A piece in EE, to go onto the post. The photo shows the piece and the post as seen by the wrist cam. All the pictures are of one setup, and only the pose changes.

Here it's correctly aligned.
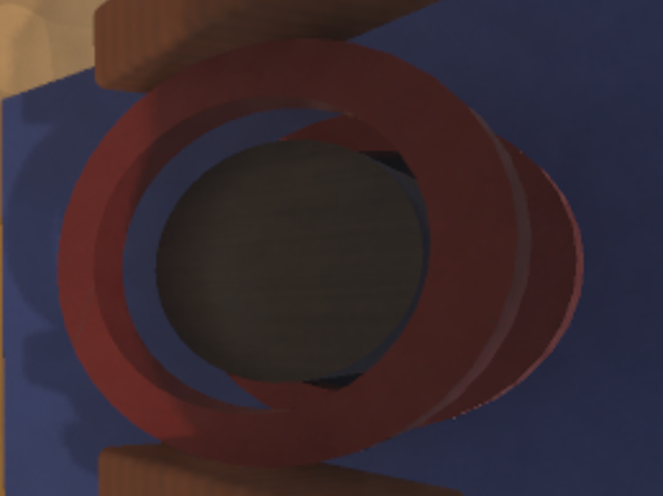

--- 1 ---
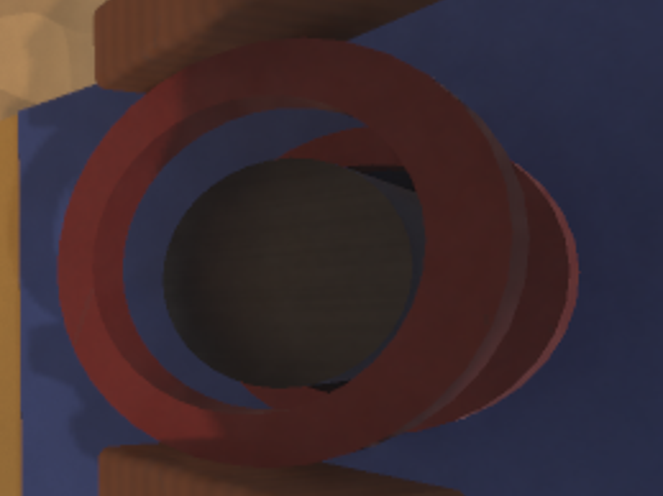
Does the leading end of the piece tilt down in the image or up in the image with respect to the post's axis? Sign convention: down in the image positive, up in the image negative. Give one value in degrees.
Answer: 0
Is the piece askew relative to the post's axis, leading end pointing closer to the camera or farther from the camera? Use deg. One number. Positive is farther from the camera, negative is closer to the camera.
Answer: 0
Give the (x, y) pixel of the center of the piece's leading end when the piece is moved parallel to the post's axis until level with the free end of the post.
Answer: (288, 264)

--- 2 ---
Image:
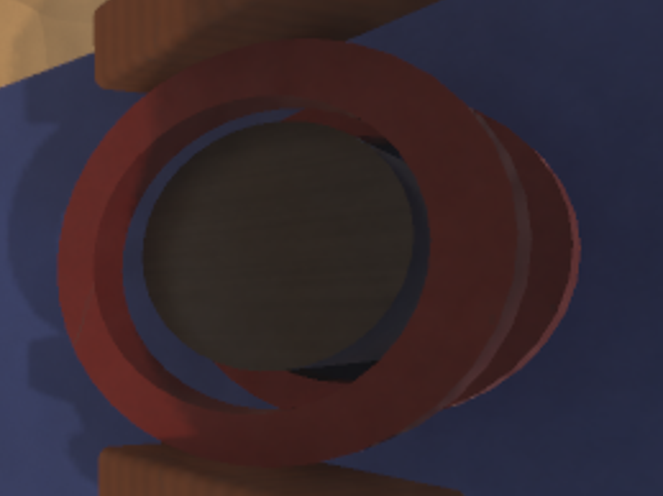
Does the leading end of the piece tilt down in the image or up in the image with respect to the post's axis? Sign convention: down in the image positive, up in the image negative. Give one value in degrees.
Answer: 0
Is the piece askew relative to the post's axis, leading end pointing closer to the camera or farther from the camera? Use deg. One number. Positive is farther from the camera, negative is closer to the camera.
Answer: 0
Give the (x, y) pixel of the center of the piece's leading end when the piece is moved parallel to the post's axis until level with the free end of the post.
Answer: (258, 260)

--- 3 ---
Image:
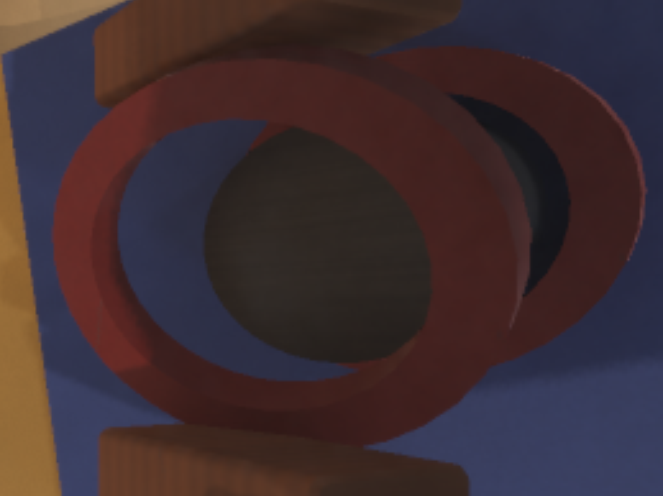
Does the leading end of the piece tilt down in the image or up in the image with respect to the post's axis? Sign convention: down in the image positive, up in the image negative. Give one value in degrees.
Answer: -14
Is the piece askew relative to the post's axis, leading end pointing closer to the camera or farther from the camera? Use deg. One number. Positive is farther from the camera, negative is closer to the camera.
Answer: -4
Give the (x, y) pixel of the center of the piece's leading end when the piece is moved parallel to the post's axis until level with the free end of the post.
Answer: (282, 243)

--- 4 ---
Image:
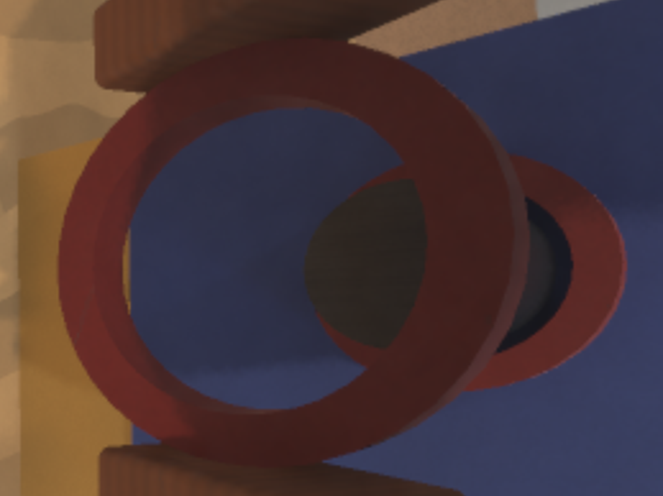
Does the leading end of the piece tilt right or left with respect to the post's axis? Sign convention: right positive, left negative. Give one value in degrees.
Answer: 0
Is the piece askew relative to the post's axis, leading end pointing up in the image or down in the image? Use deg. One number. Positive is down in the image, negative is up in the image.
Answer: 0
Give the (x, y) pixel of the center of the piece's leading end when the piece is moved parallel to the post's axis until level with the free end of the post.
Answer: (407, 279)

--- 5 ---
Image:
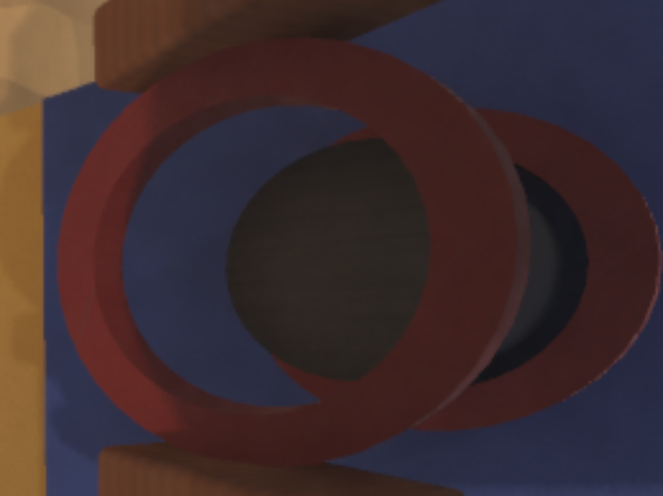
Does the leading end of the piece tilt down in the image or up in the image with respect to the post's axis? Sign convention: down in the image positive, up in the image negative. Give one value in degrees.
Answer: -3
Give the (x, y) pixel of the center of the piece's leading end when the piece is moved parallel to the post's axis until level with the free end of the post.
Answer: (295, 264)

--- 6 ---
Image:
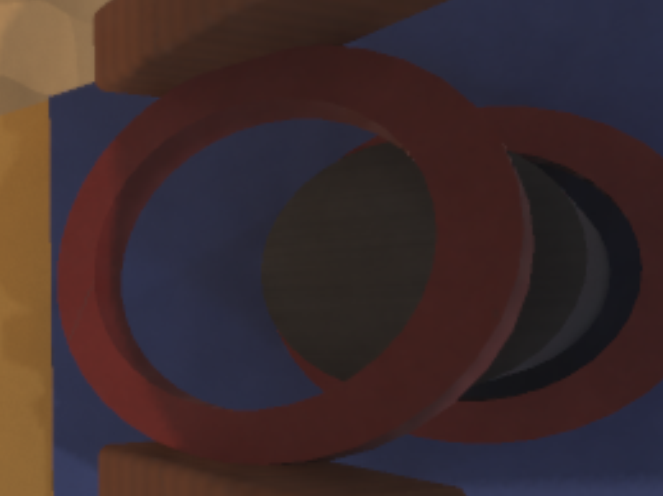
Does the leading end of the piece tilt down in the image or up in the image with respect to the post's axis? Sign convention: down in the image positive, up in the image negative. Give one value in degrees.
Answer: 8
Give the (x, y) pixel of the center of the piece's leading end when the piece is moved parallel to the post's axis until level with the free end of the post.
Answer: (289, 269)

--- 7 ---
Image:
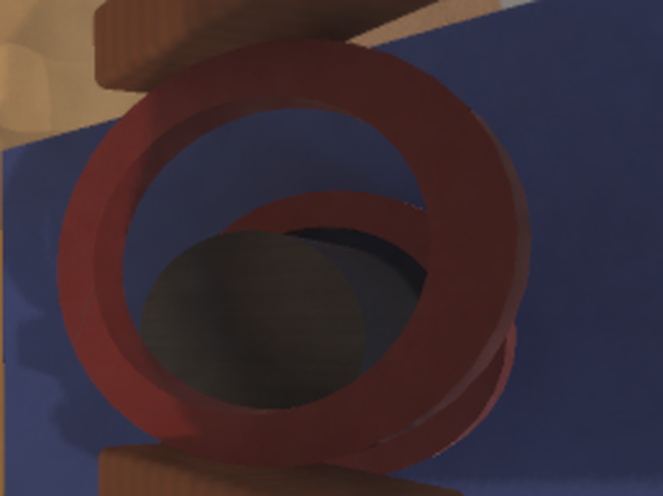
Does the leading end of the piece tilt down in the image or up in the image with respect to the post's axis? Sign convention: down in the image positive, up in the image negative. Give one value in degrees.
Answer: 0
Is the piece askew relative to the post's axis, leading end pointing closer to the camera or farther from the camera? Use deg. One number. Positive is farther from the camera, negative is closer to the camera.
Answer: 0
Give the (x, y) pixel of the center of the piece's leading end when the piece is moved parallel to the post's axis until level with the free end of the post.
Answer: (297, 266)
